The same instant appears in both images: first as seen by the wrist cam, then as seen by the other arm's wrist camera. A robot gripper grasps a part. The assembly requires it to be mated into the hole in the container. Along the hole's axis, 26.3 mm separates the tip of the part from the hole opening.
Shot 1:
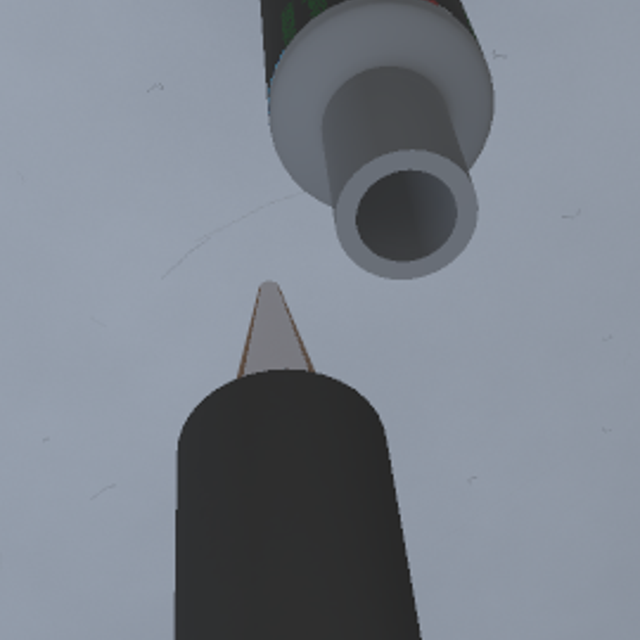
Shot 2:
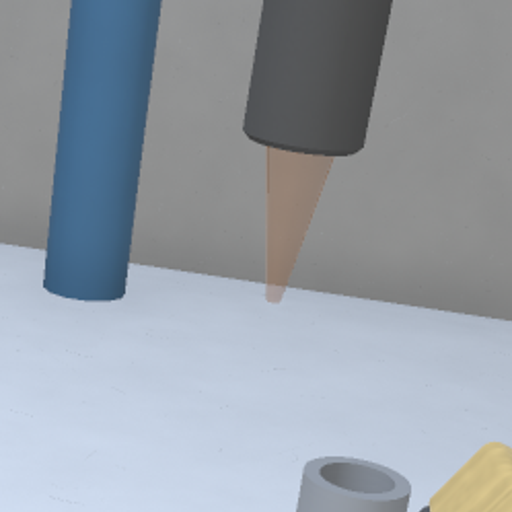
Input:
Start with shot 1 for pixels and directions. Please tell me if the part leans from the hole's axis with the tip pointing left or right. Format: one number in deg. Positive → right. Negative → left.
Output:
0
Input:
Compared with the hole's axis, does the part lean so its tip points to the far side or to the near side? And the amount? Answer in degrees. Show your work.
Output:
Tip at [269, 289]
30 mm back along its center line: [284, 479]
If it were straight, that would be at [279, 465]
The difference has a component of 14.8 px to the far side
At about 9.24 px/mm, that's 14.8 / 9.24 = 1.6 mm
Its back end leans asin(1.6 / 30) = 3° that way, so its tip points to the near side
Final answer: 3 deg to the near side
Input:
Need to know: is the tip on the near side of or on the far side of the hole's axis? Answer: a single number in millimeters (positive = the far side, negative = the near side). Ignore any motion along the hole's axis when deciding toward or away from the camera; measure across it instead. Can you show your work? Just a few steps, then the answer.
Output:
Shot 1: tip at [269, 289], hole at [406, 216]
Shot 2: tip at [273, 301], hole at [357, 477]
Let g be the gap along the axis, d the offset away from shot 1's camera, and s the offset to the right in shot 1
s ≈ -16.3 mm
In shot 1 it looks 3.7 mm out along the axis: 0.47 g + 0.88 d + 0.09 s = 3.7
In shot 2 it looks 25.2 mm out along the axis: 0.93 g - 0.34 d + 0.13 s = 25.2
Solving: g = 26.4 mm, d = -8.2 mm
Final answer: -8.2
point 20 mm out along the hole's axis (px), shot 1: [426, 300]
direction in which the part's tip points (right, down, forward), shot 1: [-0.04, -0.64, 0.77]
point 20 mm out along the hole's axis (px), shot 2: [379, 361]
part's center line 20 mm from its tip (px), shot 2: [295, 179]
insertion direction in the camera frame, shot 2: [-0.11, 0.95, 0.31]
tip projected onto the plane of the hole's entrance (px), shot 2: [249, 451]
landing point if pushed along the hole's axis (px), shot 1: [262, 178]
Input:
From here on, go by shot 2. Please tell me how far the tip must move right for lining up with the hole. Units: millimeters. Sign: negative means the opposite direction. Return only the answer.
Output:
18.0
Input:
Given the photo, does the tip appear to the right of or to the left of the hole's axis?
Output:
left
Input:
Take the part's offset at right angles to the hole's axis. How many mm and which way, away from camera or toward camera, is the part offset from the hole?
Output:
2.8 mm away from the camera.
